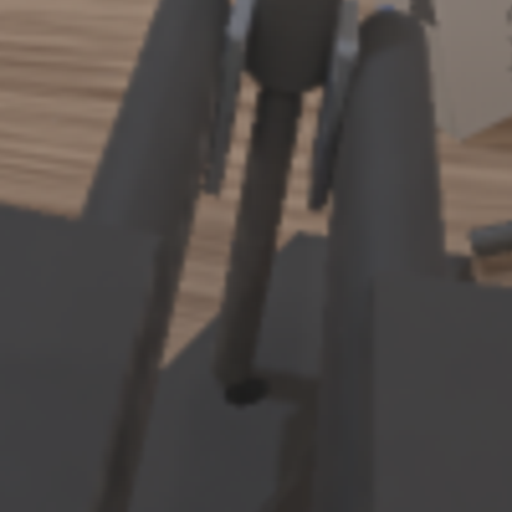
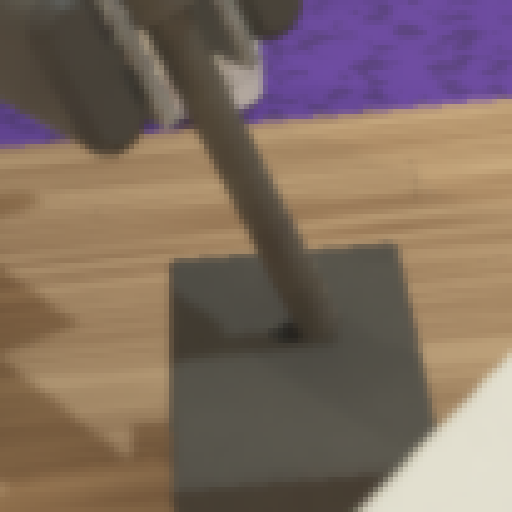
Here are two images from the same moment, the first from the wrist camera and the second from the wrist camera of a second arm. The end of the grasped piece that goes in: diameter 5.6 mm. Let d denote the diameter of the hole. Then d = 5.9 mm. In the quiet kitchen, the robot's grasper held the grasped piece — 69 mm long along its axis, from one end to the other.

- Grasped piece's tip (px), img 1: (230, 369)
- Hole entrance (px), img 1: (246, 390)
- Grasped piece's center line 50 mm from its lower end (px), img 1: (288, 52)
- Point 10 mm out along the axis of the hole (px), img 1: (228, 334)
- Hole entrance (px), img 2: (291, 331)
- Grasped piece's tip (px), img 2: (321, 327)
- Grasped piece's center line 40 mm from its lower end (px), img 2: (186, 58)
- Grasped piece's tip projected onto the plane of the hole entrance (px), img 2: (321, 336)
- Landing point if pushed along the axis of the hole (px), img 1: (232, 376)

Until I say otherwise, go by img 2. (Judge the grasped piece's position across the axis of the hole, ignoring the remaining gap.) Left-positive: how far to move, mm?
4 mm

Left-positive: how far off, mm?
-4 mm

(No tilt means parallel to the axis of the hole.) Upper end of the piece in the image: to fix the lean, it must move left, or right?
right

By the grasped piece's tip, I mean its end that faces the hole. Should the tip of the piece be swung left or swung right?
It should be swung left.

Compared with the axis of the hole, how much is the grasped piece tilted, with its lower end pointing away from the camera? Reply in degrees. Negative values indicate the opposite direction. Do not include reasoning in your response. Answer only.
10

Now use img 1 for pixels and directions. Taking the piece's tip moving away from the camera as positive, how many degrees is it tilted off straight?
8°

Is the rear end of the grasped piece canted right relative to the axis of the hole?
Yes

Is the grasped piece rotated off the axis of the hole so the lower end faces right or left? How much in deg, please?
Left, 20 degrees
